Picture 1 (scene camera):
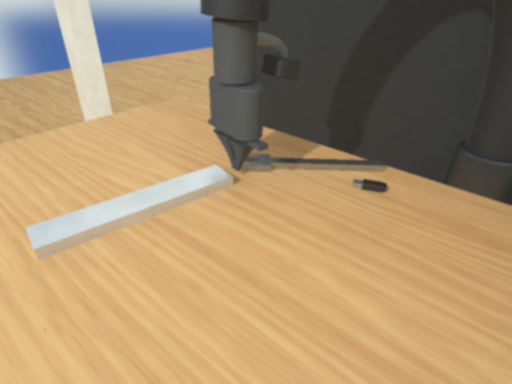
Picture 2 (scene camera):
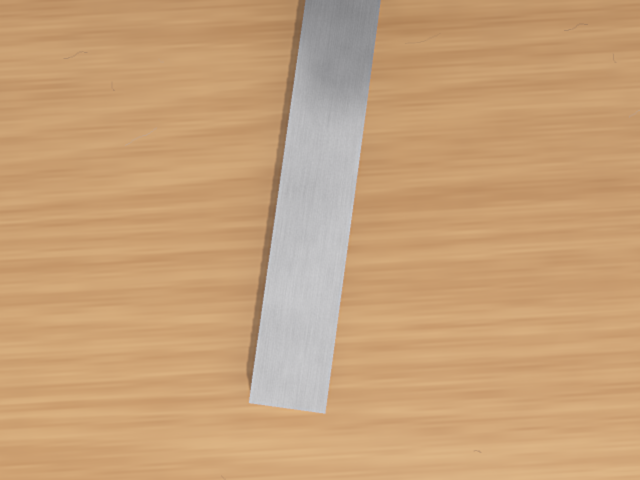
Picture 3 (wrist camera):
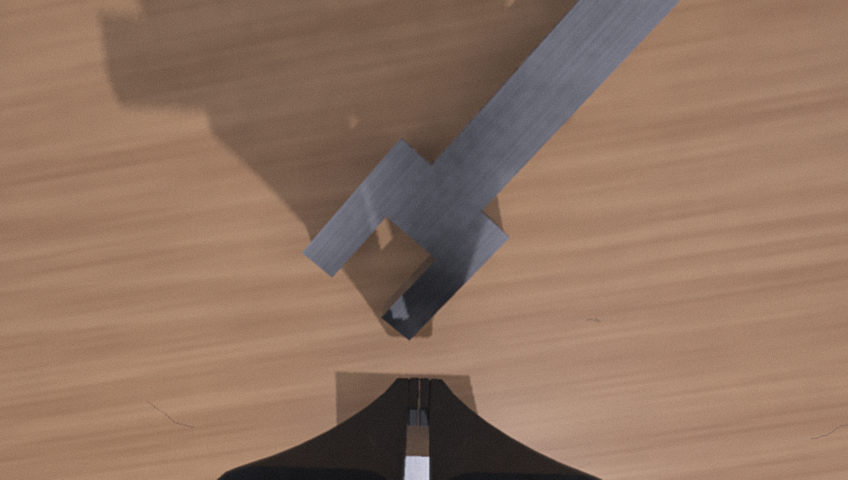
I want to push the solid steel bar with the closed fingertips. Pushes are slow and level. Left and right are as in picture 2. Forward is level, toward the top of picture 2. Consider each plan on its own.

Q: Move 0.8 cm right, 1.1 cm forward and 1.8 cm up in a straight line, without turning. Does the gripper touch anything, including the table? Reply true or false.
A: false

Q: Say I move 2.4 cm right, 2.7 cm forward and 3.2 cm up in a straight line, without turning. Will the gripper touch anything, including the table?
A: No

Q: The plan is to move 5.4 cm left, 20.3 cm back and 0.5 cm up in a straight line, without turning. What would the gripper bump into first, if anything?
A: The solid steel bar

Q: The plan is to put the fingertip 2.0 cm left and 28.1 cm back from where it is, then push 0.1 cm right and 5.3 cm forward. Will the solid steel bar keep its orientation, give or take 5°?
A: Yes.

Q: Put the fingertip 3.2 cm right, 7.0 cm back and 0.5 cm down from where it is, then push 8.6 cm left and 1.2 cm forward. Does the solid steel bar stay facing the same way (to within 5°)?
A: No.

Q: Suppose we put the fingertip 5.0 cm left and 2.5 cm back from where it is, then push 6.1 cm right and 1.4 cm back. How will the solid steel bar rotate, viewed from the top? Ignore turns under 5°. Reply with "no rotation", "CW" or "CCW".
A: CW

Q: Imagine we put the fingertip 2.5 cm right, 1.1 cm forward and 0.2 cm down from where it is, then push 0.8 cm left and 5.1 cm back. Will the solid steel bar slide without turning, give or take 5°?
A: Yes

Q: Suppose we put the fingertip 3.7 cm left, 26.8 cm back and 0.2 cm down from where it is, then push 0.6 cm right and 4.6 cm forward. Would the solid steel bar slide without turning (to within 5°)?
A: Yes.

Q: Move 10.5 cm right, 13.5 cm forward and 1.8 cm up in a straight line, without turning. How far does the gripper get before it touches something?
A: All the way

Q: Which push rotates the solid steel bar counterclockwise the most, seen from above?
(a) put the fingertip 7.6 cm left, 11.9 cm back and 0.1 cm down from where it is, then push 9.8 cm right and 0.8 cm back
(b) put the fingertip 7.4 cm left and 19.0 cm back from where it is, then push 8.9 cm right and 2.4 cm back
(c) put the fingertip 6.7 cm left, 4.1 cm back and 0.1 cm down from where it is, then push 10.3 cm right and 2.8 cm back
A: (b)

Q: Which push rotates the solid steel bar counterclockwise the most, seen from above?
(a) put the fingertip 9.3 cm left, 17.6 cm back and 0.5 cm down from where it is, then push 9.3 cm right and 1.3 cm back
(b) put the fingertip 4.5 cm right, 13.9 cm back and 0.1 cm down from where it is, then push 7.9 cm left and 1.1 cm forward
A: (a)
